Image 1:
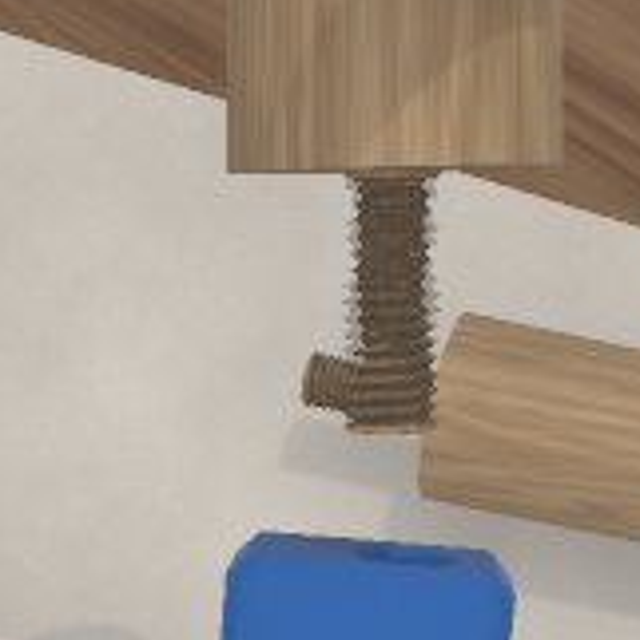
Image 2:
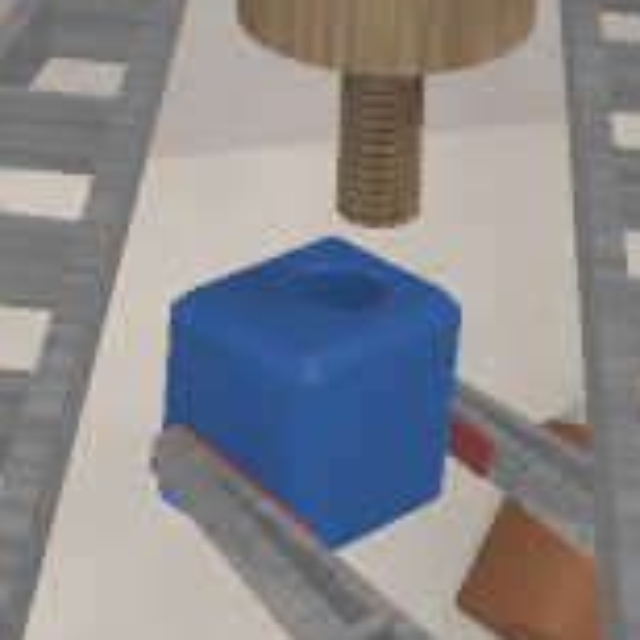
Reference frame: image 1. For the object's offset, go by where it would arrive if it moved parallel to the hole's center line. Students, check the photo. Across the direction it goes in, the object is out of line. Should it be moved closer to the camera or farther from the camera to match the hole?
Farther
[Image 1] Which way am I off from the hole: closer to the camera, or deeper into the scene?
Closer to the camera.
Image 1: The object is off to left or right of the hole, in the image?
Left
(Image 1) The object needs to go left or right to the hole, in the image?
Right
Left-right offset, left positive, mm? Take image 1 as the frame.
2.4 mm
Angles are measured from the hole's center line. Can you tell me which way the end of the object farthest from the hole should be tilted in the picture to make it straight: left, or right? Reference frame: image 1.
Right
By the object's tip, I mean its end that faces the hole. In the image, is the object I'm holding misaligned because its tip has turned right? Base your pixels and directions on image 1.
Yes
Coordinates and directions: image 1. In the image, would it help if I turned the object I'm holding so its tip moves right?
No
